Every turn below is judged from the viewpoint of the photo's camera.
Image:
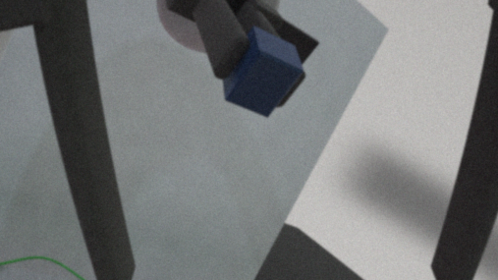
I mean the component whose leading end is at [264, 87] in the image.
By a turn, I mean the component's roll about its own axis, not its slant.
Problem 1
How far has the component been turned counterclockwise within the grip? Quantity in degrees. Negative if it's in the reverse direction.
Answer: 5

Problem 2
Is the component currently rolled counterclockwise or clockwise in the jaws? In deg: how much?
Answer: Counterclockwise, 5°
